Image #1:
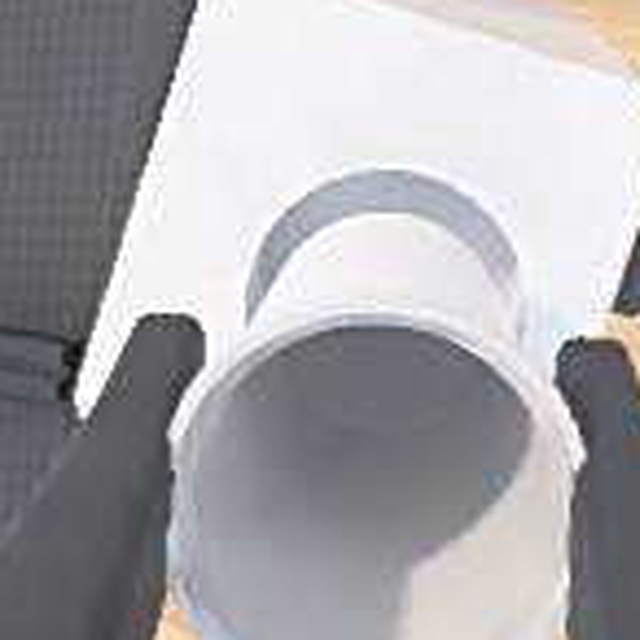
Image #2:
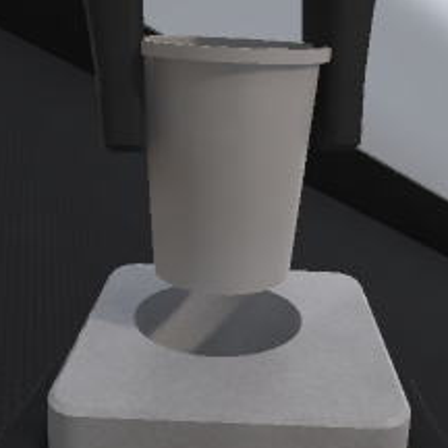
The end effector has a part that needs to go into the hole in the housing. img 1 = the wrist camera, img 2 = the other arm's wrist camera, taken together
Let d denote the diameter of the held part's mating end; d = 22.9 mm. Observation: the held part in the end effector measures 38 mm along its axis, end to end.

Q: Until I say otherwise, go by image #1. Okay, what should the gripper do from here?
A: It's lined up and straight, so guide it straight in.
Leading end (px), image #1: [384, 327]
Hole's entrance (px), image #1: [385, 307]
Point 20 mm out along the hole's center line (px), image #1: [381, 382]
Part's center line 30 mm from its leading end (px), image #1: [376, 464]
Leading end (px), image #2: [222, 267]
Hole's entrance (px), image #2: [218, 314]
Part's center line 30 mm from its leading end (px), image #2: [229, 91]
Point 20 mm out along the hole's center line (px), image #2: [223, 205]
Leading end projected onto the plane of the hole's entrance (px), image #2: [219, 317]
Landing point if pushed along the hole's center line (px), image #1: [386, 296]
